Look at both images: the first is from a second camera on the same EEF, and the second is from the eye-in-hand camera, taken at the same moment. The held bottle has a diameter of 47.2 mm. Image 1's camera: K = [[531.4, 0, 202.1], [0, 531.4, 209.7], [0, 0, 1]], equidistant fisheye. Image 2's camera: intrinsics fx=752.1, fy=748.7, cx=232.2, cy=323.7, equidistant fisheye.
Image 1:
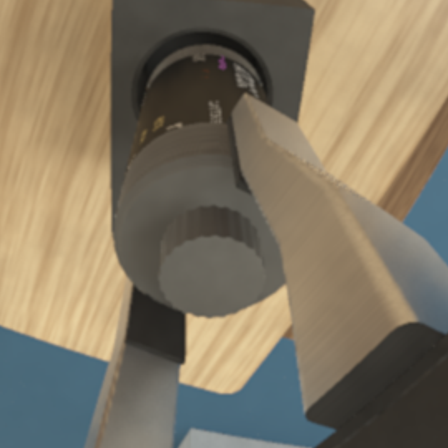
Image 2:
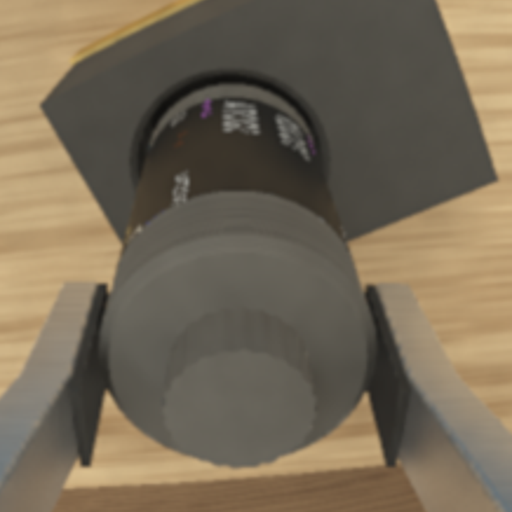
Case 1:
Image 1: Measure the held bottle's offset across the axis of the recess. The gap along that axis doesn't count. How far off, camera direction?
1.1 mm too far from the camera.
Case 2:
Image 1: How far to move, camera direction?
1.1 mm toward the camera.
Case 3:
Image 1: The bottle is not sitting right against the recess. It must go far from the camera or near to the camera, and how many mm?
Near to the camera, by 1.1 mm.
